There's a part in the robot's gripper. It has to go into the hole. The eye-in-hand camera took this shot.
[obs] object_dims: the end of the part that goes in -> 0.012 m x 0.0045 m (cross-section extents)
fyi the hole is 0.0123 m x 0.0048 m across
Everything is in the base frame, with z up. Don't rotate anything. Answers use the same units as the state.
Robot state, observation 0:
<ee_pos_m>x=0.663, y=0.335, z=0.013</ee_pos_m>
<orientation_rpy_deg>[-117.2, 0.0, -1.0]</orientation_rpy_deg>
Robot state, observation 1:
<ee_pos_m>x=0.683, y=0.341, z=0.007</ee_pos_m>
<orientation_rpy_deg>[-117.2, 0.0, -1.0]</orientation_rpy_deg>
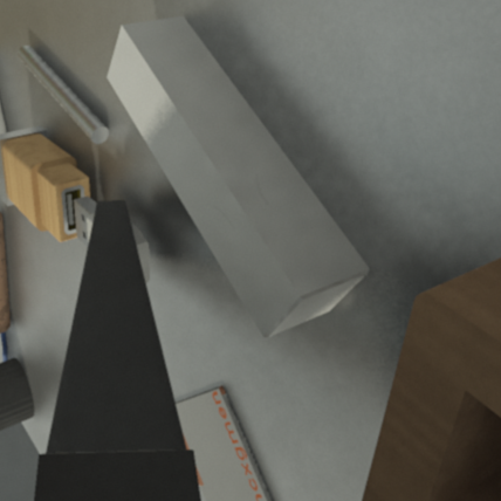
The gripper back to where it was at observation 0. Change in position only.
x=-0.020, y=-0.006, z=0.006
